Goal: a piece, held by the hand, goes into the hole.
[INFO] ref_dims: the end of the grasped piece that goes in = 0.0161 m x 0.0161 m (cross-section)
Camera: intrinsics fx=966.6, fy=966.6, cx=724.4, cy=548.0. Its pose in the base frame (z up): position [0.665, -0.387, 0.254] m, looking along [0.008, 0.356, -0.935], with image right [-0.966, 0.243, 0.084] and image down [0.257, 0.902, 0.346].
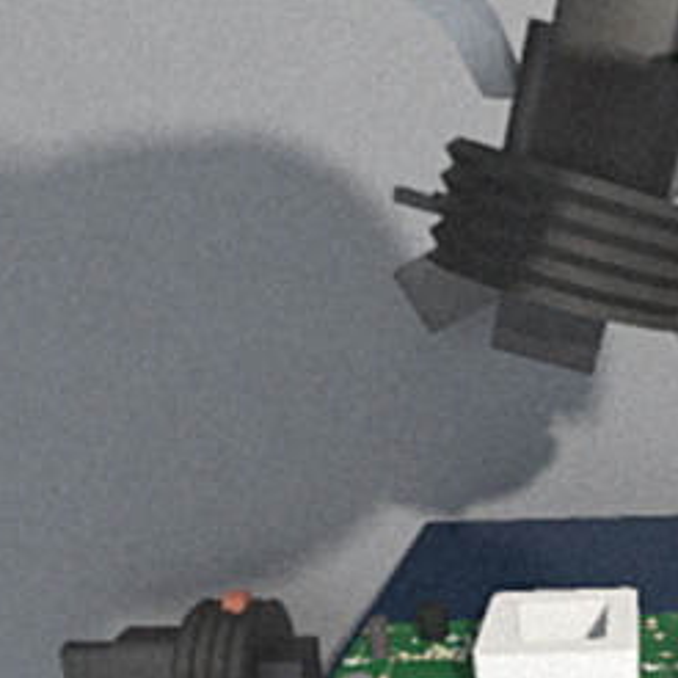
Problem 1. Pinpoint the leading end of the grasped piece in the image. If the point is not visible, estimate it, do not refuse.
x=545, y=353
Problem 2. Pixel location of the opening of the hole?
x=560, y=620
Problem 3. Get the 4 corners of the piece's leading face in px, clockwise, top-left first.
x=502, y=333, x=592, y=358, x=590, y=375, x=492, y=348
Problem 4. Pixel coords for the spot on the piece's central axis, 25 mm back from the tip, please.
x=582, y=195
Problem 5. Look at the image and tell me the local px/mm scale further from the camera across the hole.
2.3
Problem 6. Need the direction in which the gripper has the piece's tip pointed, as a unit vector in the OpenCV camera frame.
[-0.28, 0.91, 0.31]
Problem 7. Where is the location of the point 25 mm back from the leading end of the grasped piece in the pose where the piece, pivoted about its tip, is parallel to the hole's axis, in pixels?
x=534, y=188
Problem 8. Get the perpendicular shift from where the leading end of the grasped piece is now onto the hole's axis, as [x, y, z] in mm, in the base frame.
[0.1, 0.0, 1.9]
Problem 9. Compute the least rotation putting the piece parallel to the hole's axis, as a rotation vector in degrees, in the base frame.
[0, 0, 17]
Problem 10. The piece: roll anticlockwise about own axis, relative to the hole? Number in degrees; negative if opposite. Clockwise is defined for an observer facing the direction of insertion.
+1
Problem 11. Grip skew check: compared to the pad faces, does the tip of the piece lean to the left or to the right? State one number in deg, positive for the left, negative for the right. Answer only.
+17
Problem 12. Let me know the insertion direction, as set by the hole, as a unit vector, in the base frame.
[0.24, 0.97, 0.00]
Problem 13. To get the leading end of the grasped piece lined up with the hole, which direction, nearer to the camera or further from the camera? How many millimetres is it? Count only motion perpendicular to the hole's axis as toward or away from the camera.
1.9 mm nearer
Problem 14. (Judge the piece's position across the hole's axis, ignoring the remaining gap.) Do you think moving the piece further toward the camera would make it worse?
No
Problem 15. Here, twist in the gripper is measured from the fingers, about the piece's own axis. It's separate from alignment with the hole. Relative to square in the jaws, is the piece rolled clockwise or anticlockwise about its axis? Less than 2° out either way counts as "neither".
Anticlockwise
